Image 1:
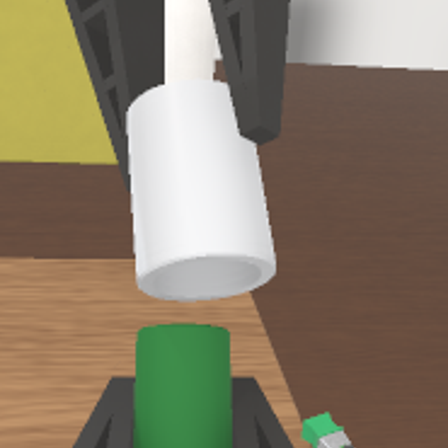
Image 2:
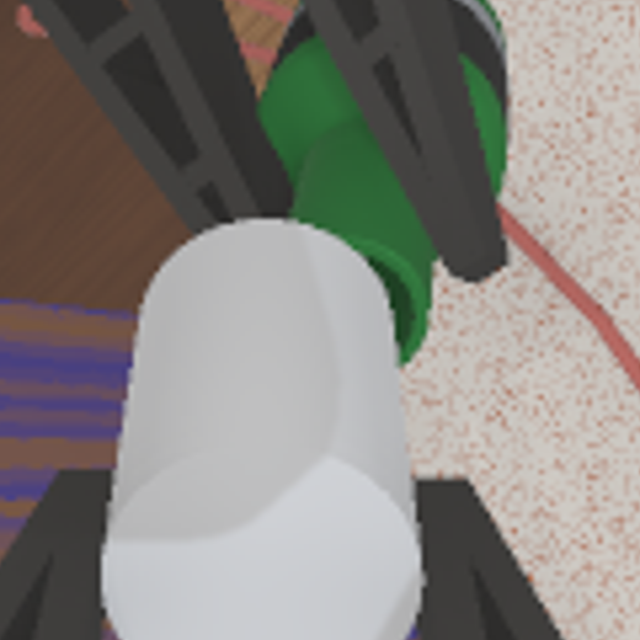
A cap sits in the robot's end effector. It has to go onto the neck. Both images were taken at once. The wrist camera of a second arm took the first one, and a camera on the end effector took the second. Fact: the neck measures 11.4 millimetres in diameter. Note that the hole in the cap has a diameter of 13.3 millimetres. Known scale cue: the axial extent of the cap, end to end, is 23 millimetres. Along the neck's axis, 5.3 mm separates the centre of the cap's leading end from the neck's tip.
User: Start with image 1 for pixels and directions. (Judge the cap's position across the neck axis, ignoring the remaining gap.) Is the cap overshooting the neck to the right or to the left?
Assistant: right
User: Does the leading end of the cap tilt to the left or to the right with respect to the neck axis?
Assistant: right
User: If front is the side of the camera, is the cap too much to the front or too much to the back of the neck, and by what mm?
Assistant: Too much to the front, 4.2 mm.
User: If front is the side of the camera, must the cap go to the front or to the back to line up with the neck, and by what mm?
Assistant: To the back, 4.2 mm.
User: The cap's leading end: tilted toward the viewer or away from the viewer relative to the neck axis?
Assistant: toward
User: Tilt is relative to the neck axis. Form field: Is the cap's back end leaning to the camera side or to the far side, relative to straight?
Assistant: The back end leans 6° to the far side.
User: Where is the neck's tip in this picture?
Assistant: [183, 331]
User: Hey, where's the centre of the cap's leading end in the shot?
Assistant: [207, 279]
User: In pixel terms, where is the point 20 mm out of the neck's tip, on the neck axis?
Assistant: [183, 176]
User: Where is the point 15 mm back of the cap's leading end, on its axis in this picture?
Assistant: [194, 168]
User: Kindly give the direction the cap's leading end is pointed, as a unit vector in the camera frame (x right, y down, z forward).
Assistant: [0.10, 0.83, -0.55]
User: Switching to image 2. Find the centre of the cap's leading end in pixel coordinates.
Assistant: [266, 330]
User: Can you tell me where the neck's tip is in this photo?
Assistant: [347, 312]
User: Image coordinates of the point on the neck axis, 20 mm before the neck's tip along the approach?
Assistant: [313, 496]
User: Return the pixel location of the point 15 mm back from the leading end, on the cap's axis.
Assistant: [263, 476]
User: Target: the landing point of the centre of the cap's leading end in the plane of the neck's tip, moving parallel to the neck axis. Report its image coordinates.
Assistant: [277, 289]
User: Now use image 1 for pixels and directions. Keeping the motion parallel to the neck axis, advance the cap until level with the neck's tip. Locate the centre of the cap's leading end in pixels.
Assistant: [207, 325]
